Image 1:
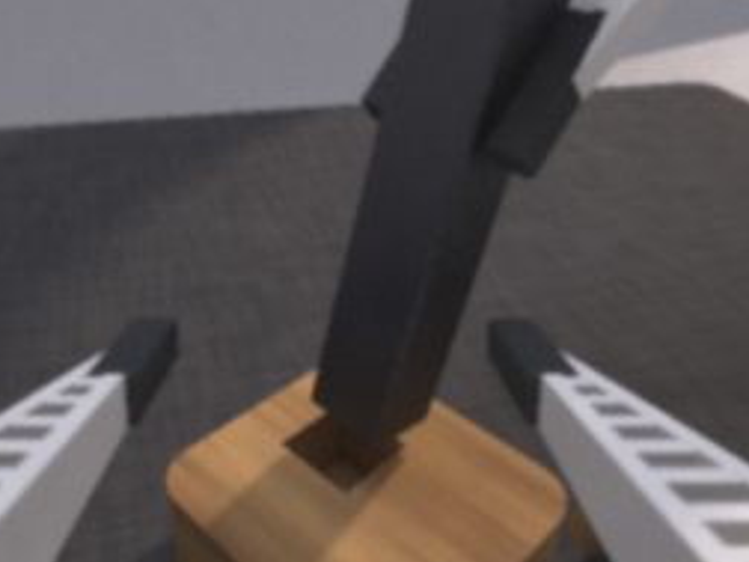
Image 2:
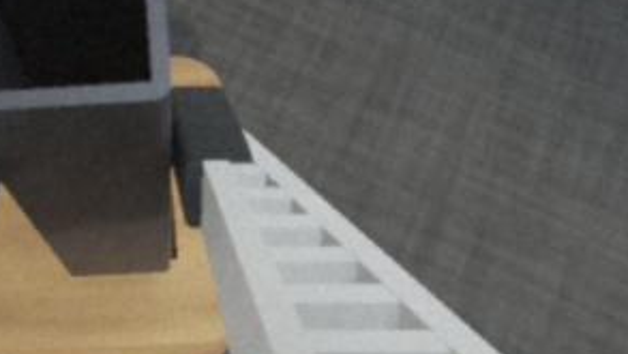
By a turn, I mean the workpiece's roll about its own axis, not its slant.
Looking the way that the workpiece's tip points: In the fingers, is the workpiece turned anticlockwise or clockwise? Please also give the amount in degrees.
2° anticlockwise
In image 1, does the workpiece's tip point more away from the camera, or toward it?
Away
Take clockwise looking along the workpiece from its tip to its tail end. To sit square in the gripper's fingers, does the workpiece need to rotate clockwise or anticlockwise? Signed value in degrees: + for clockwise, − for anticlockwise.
-2
